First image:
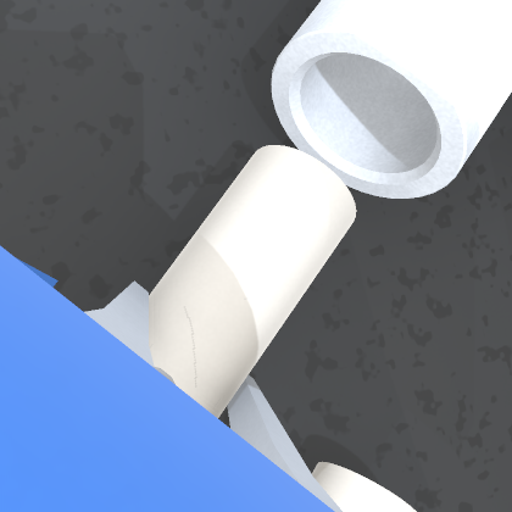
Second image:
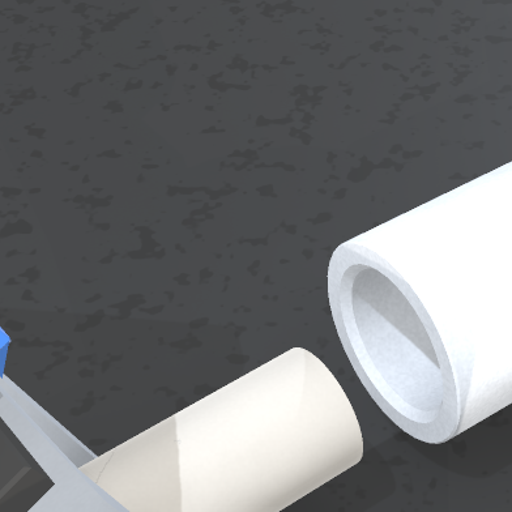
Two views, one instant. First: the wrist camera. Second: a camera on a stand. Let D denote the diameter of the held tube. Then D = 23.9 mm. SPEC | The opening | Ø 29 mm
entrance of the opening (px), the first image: (360, 124)
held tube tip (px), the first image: (302, 189)
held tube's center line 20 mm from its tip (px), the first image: (246, 267)
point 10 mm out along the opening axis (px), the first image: (333, 161)
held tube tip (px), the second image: (324, 406)
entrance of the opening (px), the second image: (389, 344)
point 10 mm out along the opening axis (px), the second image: (345, 368)
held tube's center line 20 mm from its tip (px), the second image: (230, 461)
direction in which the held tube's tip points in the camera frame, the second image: [0.75, -0.40, 0.53]
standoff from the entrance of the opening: 14.9 mm
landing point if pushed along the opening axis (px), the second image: (390, 369)
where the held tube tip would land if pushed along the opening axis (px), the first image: (341, 136)
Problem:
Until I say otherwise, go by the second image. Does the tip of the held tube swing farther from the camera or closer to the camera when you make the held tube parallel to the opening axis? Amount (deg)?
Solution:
1.0° farther
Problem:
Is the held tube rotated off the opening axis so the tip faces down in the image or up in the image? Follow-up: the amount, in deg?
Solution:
1.8° up
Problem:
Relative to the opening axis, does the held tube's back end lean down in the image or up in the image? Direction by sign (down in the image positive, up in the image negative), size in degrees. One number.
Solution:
+1.8
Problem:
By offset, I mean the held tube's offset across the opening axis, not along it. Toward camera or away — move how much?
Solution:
5.1 mm toward the camera.
